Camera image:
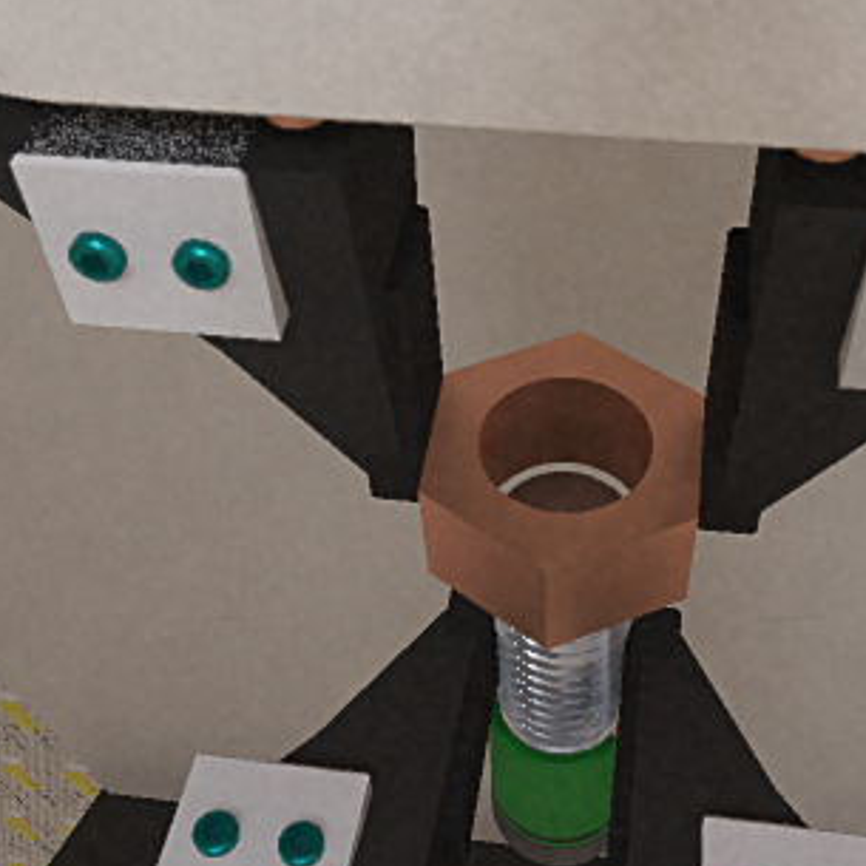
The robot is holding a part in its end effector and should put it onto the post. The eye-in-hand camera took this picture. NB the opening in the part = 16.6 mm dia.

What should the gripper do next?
It's lined up and straight, so slide it straight on.
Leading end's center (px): [563, 526]
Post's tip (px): [563, 527]
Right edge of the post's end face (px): [634, 528]
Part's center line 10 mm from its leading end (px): [564, 465]
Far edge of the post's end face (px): [564, 471]
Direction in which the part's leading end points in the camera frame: [0.04, 0.65, 0.76]
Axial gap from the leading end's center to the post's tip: 0.2 mm
